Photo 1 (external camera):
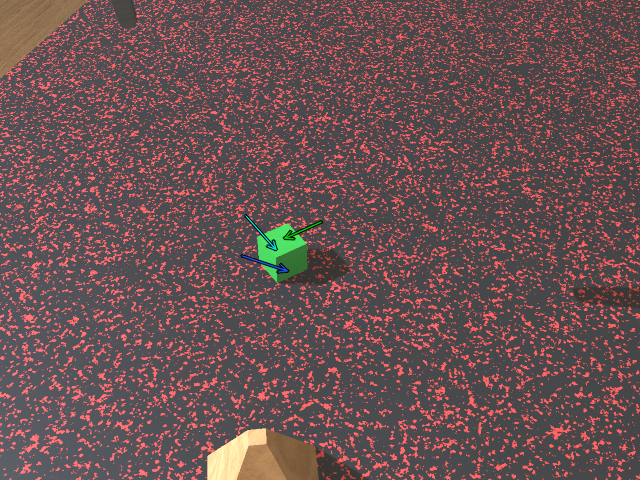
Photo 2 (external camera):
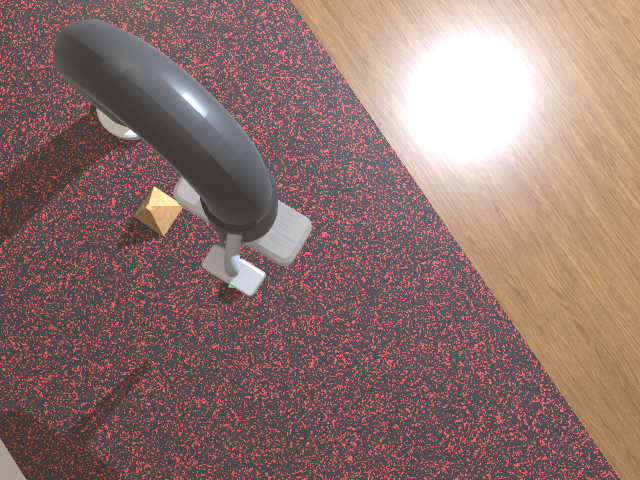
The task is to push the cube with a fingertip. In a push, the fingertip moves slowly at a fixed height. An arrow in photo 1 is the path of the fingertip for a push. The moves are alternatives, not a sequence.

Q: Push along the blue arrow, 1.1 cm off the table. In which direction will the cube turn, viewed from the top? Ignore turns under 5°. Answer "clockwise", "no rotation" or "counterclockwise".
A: counterclockwise

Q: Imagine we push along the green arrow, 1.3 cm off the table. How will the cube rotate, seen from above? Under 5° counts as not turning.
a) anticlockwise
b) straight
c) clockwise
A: a
